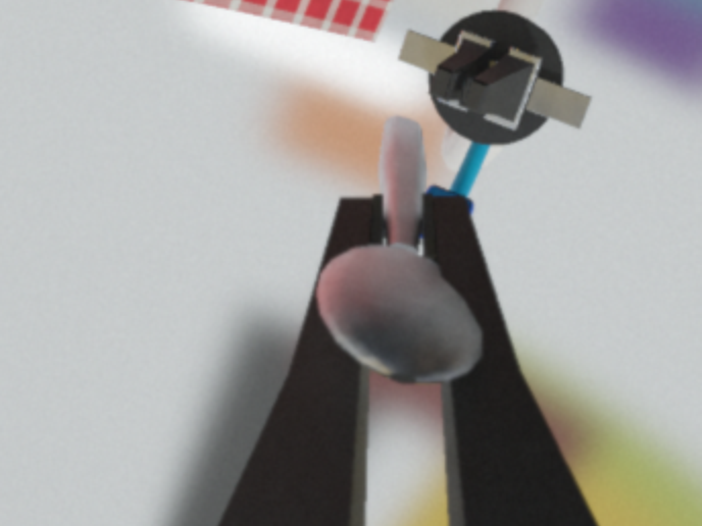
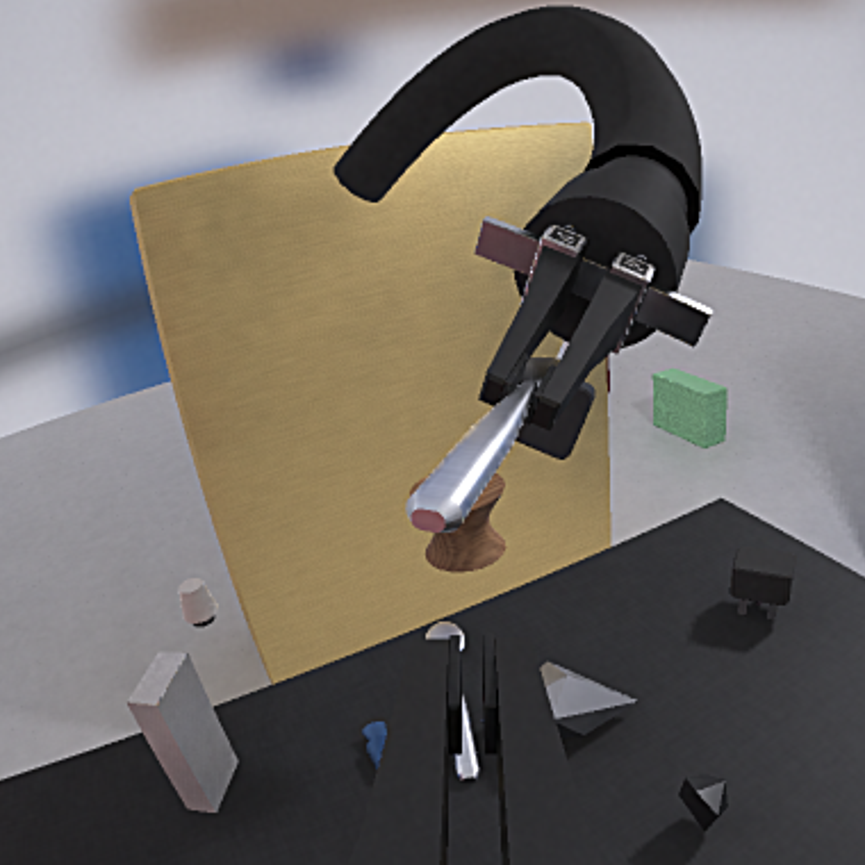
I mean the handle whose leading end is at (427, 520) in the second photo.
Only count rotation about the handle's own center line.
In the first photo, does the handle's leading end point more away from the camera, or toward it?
away

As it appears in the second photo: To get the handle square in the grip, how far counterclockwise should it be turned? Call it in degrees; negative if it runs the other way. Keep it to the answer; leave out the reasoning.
-18

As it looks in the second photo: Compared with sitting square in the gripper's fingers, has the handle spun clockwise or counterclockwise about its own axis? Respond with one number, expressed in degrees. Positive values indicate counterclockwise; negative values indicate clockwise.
18
